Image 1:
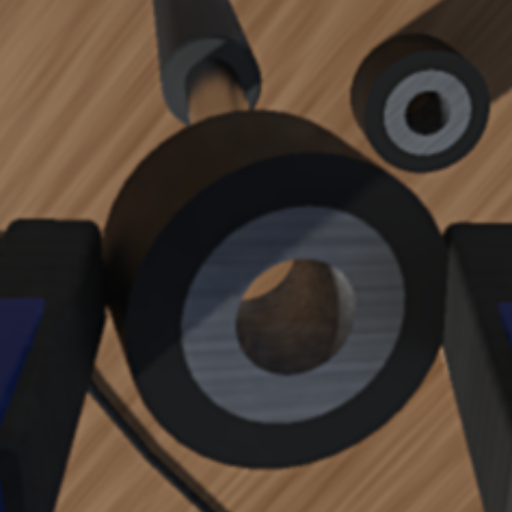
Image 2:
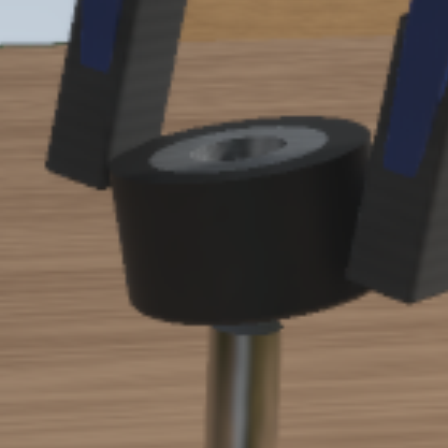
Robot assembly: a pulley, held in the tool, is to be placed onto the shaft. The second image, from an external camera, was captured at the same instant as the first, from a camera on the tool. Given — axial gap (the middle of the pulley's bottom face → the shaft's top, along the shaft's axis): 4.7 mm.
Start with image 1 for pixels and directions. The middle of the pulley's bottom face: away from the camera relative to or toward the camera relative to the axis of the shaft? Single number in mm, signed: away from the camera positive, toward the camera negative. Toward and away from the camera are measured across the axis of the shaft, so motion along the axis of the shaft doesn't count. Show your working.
Image 1: leading end at [245, 250], shaft at [248, 220]
Image 2: leading end at [259, 288], shaft at [245, 324]
Let g be the gap along the axis, d the offset away from image 1's camera, and s the offset to the right in image 1
s ≈ -1.2 mm
In image 1 it looks 3.3 mm out along the axis: 0.43 g + 0.9 d + 0.01 s = 3.3
In image 2 it looks 4.8 mm out along the axis: 0.96 g + 0.28 d + 0.09 s = 4.8
Solving: g = 4.7 mm, d = 1.4 mm
Answer: 1.4

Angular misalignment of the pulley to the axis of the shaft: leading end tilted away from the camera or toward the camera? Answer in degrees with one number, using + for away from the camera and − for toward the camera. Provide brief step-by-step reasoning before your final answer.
Leading end at [245, 250]
10 mm back along its center line: [270, 283]
If it were straight, that would be at [255, 291]
The difference has a component of 3.3 px toward the camera
At about 8.17 px/mm, that's 3.3 / 8.17 = 0.4 mm
Its back end leans asin(0.4 / 10) = 2° that way, so its leading end points away from the camera
Answer: 2

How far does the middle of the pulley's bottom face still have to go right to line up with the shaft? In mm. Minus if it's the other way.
1.2

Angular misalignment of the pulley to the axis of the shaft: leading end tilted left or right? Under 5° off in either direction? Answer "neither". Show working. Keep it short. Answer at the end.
Leading end at [245, 250]
10 mm back along its center line: [270, 283]
If it were straight, that would be at [255, 291]
The difference has a component of 16.5 px right
At about 9.31 px/mm, that's 16.5 / 9.31 = 1.8 mm
Its back end leans asin(1.8 / 10) = 10° that way, so its leading end points left
Answer: Left
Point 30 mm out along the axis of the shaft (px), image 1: [283, 354]
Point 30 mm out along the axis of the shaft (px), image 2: [254, 102]
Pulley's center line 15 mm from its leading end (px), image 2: [242, 178]
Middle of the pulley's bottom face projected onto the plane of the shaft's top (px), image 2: [257, 322]
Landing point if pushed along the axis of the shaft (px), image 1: [241, 232]
